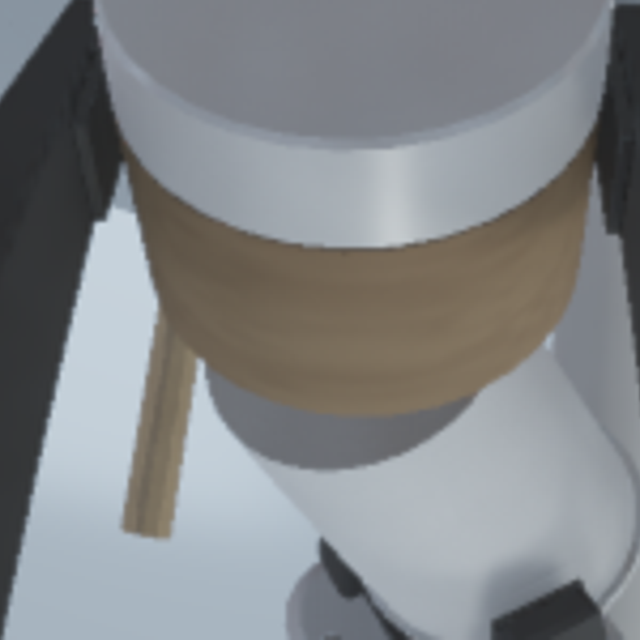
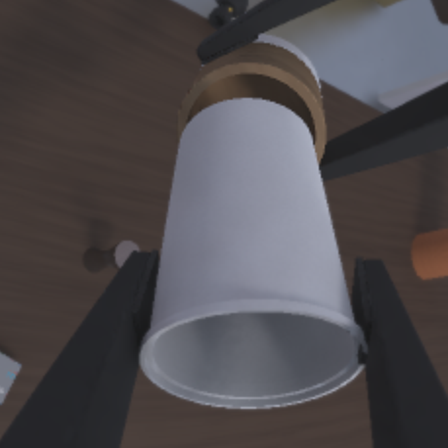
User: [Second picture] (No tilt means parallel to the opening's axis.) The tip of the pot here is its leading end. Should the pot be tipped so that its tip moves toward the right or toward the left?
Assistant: Its tip should move toward the right.
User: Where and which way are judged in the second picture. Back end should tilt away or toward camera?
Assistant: toward
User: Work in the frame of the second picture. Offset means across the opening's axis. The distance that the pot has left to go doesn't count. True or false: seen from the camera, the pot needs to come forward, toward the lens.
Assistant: False
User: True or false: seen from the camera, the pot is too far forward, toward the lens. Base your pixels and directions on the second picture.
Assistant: True
